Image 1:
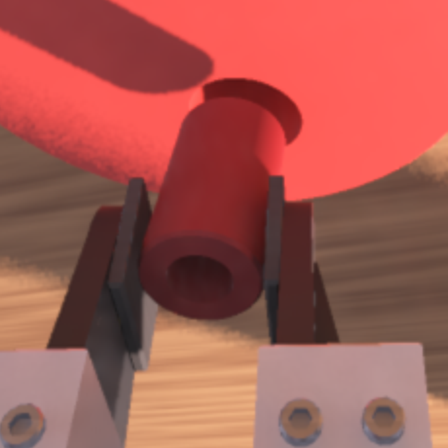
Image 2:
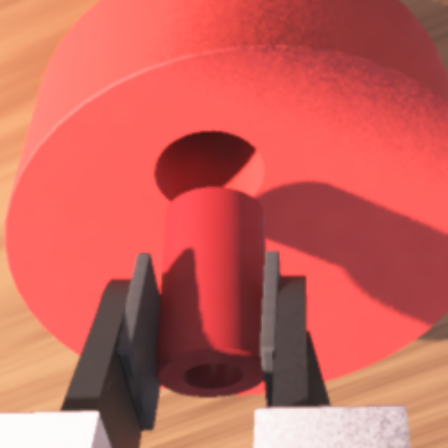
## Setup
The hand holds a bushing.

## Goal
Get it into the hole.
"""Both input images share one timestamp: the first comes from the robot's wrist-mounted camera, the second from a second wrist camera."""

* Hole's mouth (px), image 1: [245, 116]
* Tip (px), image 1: [232, 140]
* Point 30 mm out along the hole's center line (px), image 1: [207, 281]
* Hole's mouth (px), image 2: [209, 173]
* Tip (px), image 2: [215, 216]
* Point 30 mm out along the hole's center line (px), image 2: [213, 310]
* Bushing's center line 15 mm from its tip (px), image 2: [214, 296]
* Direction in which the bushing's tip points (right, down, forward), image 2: [-0.08, -0.73, 0.67]
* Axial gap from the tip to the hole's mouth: 7.5 mm
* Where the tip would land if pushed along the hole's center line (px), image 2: [214, 186]
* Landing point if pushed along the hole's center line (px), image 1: [240, 104]
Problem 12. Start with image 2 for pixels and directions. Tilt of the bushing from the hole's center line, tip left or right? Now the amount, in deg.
2 degrees right
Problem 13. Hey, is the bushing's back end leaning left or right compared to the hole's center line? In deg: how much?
2 degrees left
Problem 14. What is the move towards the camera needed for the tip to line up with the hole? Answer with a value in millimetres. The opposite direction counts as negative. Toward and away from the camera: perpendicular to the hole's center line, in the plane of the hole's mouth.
3.1
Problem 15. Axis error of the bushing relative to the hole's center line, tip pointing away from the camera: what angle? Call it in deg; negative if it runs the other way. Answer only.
-12
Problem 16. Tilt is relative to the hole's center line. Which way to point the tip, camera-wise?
Away from the camera.
